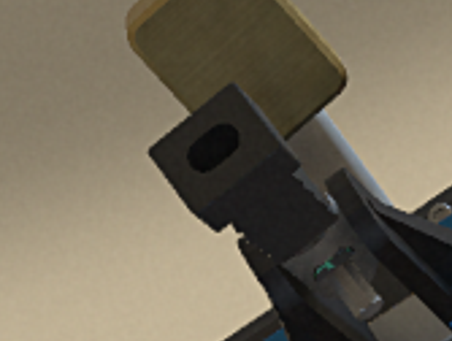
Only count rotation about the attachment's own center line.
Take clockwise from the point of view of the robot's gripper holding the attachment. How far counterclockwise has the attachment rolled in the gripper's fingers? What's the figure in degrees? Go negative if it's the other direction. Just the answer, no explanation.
-5

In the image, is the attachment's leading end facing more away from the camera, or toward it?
toward

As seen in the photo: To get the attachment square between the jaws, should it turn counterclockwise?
no
